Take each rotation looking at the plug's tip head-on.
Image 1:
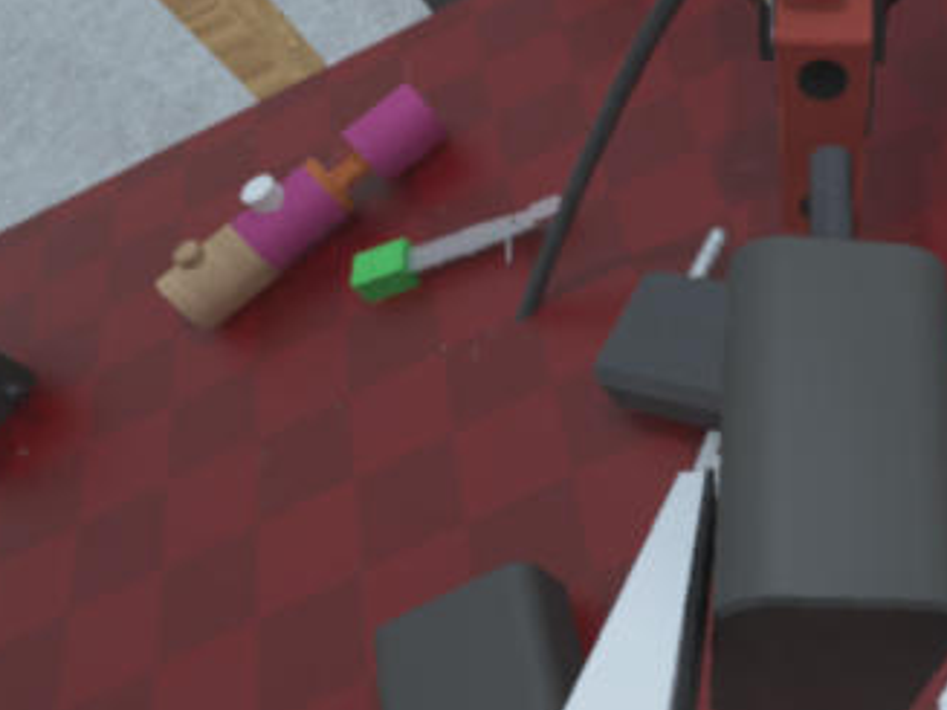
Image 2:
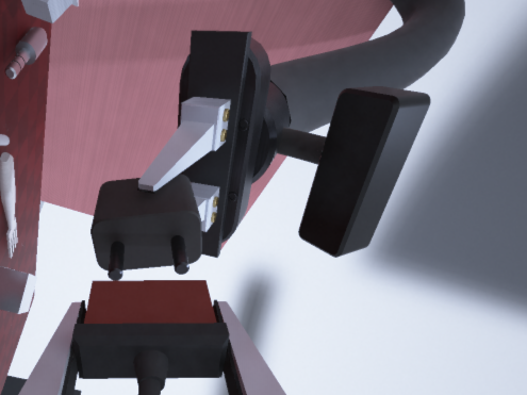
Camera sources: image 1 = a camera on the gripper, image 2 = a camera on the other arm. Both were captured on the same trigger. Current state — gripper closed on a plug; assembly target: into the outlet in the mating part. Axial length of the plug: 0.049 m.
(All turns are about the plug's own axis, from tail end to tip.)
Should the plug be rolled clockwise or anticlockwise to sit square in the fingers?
Clockwise
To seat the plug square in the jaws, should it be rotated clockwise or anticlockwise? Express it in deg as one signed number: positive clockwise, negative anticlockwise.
+6
